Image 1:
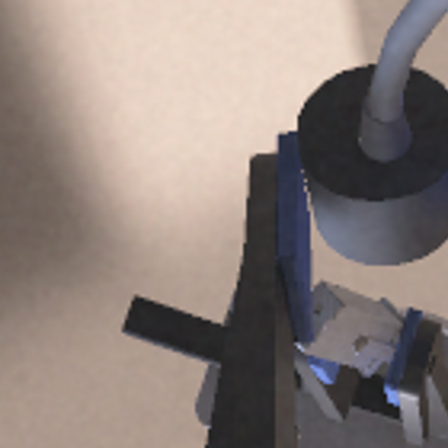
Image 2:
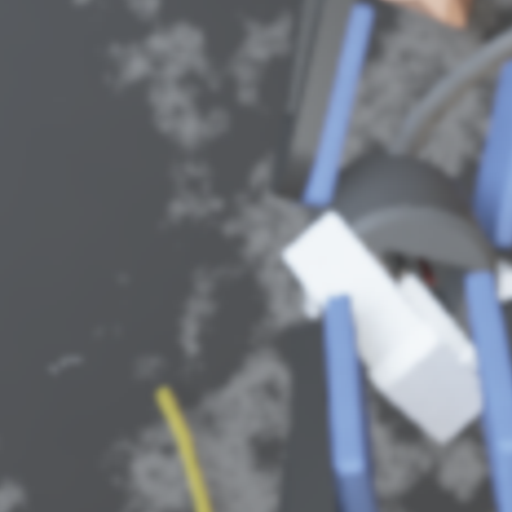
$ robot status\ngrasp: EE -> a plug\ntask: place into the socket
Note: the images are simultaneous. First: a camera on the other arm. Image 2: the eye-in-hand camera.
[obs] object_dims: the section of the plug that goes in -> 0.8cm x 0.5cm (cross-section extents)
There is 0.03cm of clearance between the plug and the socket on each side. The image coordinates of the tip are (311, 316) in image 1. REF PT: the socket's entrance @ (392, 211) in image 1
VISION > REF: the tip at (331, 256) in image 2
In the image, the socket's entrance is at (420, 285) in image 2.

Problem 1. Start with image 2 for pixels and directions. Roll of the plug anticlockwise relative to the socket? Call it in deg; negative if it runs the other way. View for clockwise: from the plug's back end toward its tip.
-36

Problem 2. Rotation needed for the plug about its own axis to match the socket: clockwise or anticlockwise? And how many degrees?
36° anticlockwise

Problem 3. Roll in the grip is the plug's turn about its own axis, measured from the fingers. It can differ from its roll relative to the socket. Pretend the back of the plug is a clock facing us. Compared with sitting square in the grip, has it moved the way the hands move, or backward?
It has moved backward, 26°.

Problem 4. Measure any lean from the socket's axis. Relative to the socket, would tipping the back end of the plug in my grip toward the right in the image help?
No

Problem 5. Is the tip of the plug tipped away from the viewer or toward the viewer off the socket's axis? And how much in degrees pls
21° toward

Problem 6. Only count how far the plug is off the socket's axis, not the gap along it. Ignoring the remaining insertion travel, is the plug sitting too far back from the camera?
No.

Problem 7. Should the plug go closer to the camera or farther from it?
Farther

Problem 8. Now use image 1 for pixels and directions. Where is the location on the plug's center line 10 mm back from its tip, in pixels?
(351, 328)

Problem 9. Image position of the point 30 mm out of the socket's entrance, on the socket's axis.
(403, 313)

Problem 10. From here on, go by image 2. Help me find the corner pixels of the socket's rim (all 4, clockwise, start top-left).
(384, 248), (472, 268), (454, 321), (367, 302)

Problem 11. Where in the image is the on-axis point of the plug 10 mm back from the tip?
(390, 329)

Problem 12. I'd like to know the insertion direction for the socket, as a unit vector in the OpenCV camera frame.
[-0.18, -0.41, 0.90]

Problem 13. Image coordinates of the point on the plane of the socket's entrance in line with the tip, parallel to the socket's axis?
(318, 198)

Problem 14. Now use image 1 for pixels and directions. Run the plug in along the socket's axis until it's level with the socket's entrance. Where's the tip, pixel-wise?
(297, 269)

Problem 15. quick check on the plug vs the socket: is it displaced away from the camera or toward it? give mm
toward the camera, 4.9 mm

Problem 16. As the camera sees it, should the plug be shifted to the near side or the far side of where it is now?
the far side

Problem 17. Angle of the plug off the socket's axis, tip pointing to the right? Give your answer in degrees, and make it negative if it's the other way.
-26
